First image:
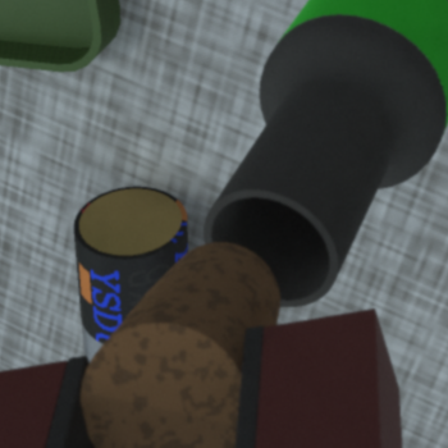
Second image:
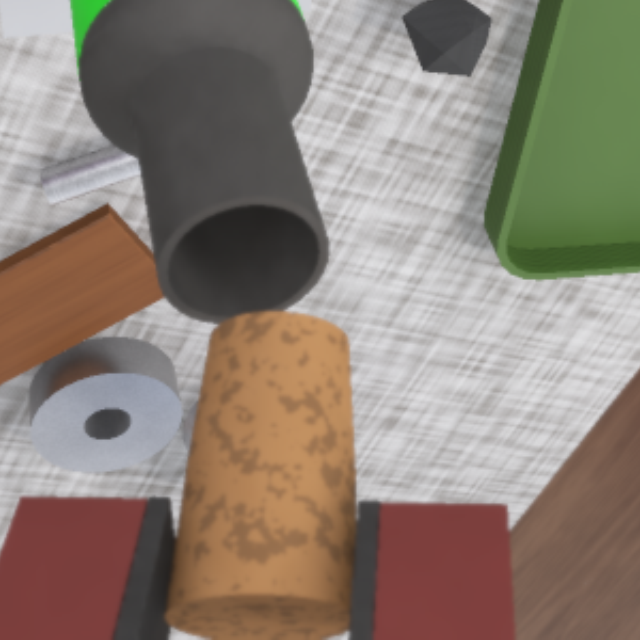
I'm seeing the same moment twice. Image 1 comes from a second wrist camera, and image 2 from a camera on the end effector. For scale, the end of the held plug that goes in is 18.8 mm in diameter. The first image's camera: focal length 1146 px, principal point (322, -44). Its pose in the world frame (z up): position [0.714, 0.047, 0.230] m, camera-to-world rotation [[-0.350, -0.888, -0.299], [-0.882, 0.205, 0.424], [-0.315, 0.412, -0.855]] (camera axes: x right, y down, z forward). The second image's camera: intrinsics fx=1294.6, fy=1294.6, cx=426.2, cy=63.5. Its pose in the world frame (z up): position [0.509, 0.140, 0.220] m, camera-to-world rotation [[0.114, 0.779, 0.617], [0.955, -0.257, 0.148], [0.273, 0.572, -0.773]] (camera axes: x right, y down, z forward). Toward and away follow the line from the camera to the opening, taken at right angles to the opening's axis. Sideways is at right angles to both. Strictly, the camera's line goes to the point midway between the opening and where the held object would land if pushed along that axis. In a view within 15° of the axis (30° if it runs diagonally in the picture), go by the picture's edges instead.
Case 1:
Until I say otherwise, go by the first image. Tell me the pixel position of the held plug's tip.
(222, 298)
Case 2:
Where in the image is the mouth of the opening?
(269, 249)
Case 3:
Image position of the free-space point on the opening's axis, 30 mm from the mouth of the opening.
(186, 397)
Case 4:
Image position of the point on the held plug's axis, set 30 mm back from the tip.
(167, 401)
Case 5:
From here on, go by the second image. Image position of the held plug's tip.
(279, 342)
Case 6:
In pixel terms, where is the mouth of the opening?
(244, 262)
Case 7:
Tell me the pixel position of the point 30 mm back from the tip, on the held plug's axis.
(262, 608)
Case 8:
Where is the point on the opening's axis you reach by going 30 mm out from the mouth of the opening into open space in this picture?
(290, 455)
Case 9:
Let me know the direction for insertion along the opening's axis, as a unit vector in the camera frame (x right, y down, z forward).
[-0.27, -0.57, 0.77]
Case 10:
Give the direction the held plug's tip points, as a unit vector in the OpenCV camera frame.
[-0.01, -0.80, 0.60]
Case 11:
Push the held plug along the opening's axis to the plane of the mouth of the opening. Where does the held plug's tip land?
(260, 267)
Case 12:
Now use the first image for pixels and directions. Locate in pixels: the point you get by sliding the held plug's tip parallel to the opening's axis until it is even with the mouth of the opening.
(255, 242)
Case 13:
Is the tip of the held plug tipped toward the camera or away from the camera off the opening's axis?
away
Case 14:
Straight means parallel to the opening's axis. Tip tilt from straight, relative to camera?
22° away from the camera.
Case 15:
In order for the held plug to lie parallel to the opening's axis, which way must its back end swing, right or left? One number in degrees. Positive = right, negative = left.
-1
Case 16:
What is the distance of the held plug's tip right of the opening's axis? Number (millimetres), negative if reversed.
-2.4
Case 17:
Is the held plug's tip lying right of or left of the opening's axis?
left
